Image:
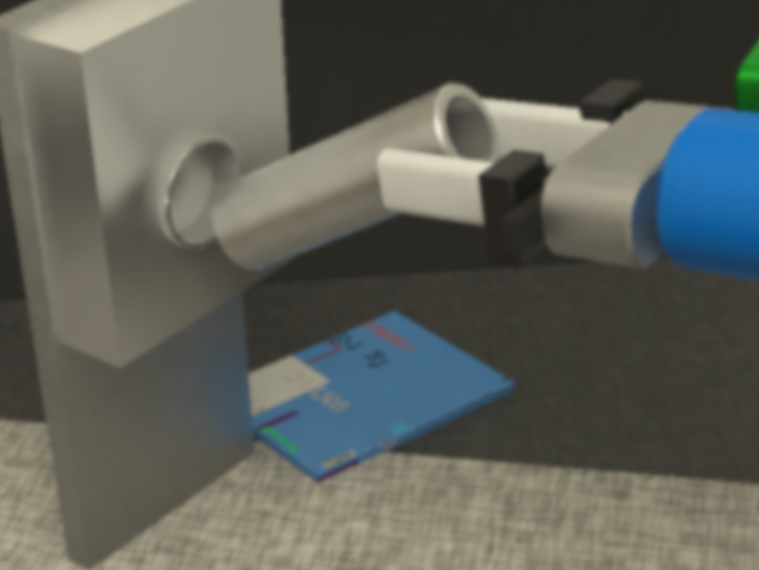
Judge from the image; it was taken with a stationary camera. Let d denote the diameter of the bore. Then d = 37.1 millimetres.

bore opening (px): [205, 193]
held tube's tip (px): [244, 226]
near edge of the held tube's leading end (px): [212, 219]
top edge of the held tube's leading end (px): [242, 184]
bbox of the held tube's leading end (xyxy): [212, 182, 276, 269]
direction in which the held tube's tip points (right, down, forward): [-0.67, 0.19, 0.71]
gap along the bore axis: 19.7 mm
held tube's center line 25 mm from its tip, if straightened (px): [299, 244]
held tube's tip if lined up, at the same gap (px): [247, 206]
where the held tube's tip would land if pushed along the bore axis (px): [203, 212]
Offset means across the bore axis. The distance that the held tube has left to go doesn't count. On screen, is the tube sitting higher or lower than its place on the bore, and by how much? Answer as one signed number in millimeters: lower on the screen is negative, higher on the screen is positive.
-6.8 mm
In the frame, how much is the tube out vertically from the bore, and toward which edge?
6.8 mm, toward the bottom edge
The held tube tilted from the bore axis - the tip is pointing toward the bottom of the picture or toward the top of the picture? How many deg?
30° down
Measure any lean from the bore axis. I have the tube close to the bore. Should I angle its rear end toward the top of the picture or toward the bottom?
Bottom
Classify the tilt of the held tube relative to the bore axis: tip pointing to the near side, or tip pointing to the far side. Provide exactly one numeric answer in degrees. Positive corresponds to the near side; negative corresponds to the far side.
-11
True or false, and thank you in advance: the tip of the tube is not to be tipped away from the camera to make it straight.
True
